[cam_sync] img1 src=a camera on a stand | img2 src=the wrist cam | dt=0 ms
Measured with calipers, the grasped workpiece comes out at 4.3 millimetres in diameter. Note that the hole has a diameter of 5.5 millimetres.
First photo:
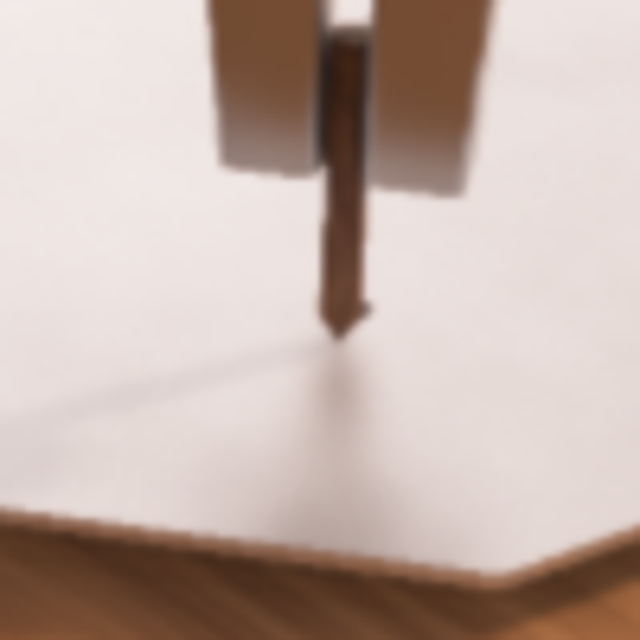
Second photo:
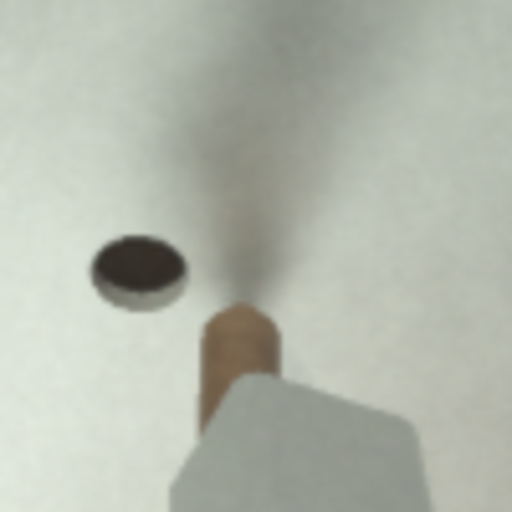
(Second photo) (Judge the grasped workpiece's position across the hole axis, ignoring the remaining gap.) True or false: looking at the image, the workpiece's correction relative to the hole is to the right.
False
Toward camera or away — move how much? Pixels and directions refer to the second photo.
1.8 mm toward the camera.
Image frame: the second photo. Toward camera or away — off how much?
1.8 mm away from the camera.
